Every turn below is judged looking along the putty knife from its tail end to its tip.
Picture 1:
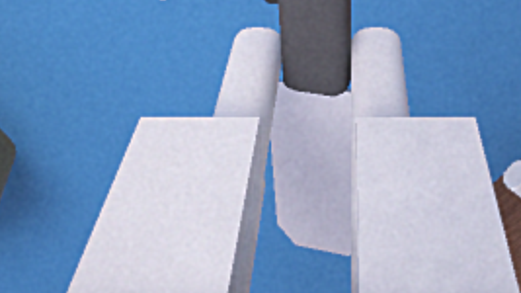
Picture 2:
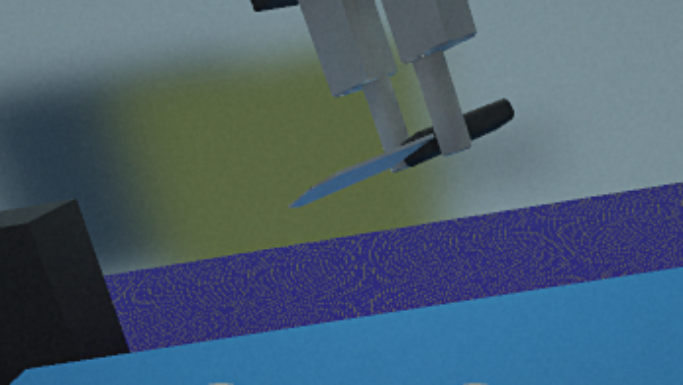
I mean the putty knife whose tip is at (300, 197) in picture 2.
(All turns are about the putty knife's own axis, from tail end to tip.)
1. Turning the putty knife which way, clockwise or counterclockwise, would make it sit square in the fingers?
Counterclockwise
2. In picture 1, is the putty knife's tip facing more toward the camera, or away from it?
Away
